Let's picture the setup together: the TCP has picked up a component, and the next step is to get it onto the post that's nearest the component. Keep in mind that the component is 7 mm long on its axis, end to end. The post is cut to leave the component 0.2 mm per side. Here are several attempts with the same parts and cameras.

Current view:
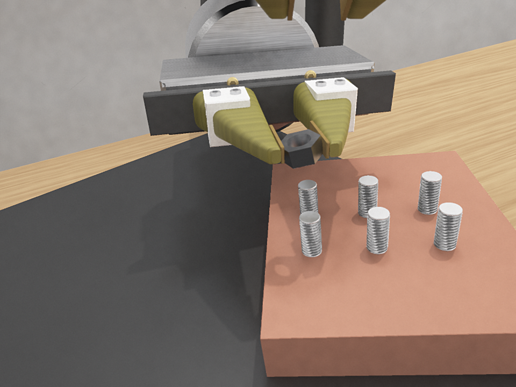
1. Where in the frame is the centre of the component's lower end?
[303, 157]
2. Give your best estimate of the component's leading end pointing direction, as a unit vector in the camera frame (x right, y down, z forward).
[0.27, 0.79, 0.55]

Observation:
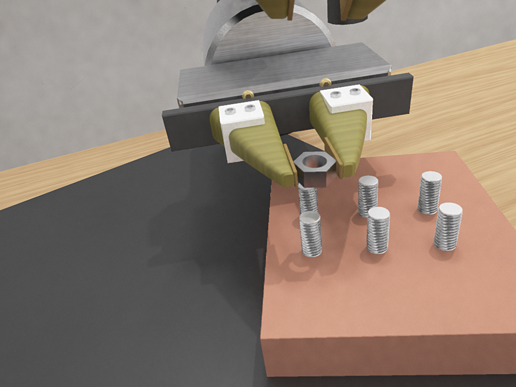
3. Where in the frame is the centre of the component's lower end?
[314, 177]
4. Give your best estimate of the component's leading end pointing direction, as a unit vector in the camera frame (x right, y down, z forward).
[0.08, 0.80, 0.59]

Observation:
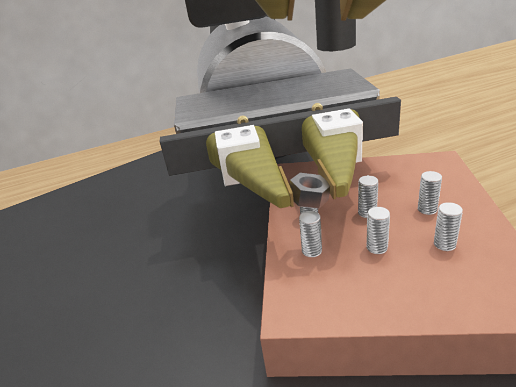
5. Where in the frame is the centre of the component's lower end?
[307, 198]
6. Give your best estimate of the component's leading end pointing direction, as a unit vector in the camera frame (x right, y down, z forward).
[-0.10, 0.85, 0.51]

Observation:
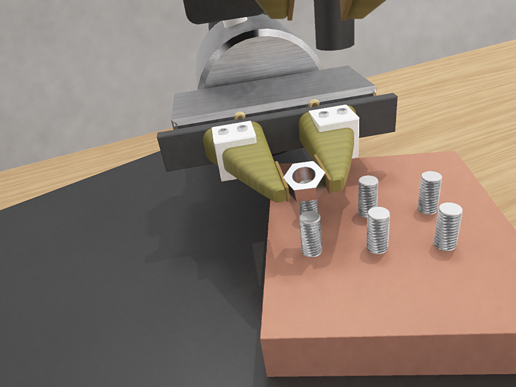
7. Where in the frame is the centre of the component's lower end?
[306, 188]
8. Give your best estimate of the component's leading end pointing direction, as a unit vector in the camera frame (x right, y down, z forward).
[0.21, 0.66, 0.73]

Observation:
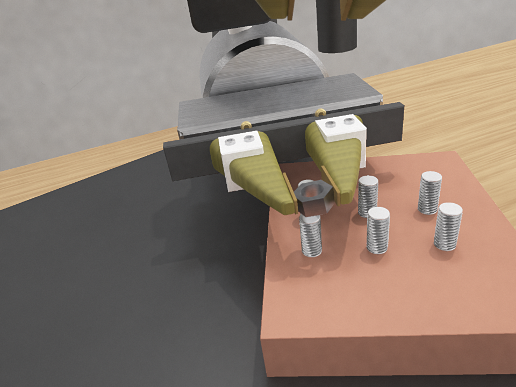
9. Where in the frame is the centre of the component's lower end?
[315, 206]
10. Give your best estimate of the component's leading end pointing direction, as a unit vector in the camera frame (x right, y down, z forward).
[0.26, 0.84, 0.48]

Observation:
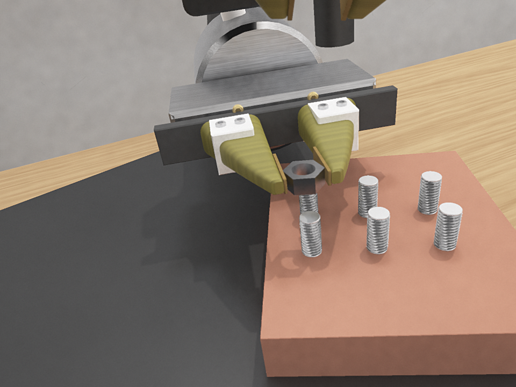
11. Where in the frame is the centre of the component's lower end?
[304, 185]
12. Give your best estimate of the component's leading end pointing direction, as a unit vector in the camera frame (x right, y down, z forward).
[0.12, 0.84, 0.53]

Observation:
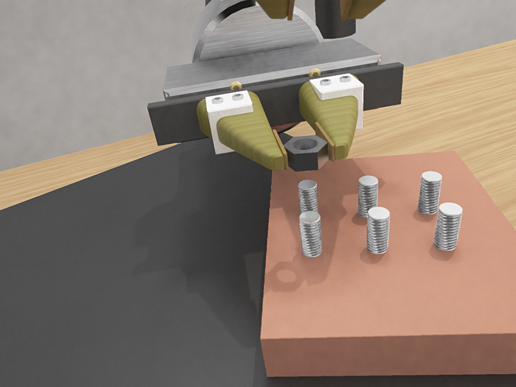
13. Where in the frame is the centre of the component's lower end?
[306, 162]
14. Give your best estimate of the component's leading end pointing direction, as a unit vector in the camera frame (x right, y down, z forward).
[0.12, 0.84, 0.53]

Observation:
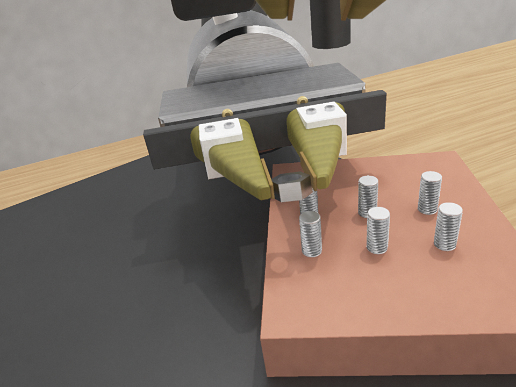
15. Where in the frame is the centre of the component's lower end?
[292, 195]
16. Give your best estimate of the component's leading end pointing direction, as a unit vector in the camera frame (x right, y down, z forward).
[0.16, 0.94, 0.31]
